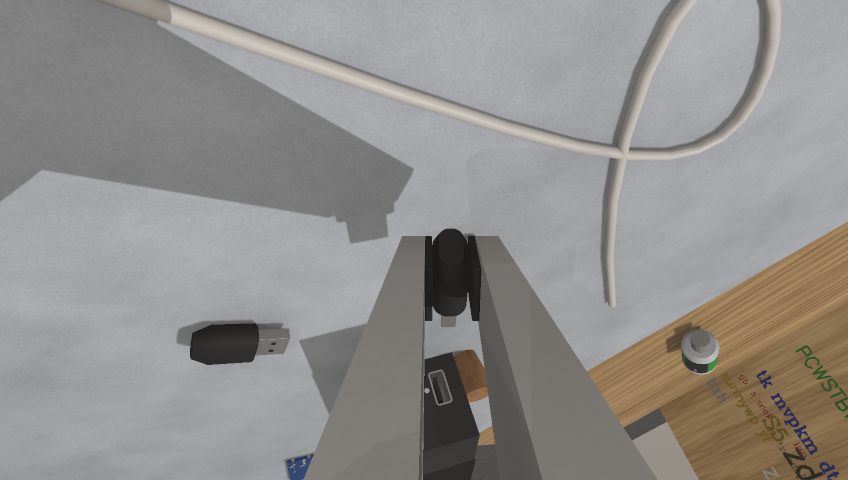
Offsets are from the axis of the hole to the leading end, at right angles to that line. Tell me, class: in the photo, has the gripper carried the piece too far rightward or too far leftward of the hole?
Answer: It has carried it too far rightward.

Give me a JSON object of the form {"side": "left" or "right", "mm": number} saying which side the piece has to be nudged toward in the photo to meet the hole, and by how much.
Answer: {"side": "left", "mm": 1.4}

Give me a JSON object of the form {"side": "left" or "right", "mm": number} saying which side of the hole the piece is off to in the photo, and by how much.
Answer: {"side": "right", "mm": 1.4}

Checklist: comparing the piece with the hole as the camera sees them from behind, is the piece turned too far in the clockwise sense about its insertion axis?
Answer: Yes

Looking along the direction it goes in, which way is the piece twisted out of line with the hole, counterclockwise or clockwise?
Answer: It's twisted 16° clockwise out of line.

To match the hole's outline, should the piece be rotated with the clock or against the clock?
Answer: against

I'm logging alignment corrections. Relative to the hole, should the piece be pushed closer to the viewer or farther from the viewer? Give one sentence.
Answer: It should be pushed closer to the viewer.
